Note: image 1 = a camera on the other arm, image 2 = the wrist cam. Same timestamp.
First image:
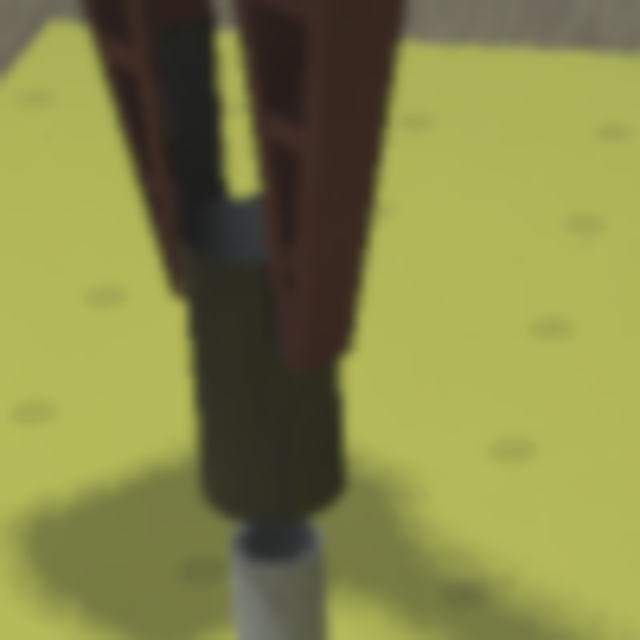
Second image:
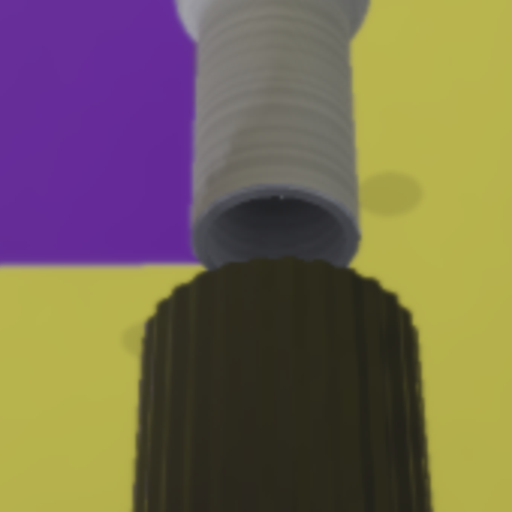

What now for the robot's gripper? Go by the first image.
It's lined up and straight, so guide it straight on.
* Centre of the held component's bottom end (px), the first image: (274, 485)
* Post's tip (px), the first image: (276, 539)
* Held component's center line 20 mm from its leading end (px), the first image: (263, 321)
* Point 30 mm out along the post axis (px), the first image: (259, 295)
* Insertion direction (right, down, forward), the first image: [0.01, 0.87, 0.49]
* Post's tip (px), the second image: (275, 242)
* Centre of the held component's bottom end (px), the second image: (280, 344)
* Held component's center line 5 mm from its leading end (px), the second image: (281, 425)
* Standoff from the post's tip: 6.9 mm
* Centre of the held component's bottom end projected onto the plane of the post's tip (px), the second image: (279, 242)
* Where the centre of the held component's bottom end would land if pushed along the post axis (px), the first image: (278, 539)
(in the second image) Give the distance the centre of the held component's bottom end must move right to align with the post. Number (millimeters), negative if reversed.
-0.2
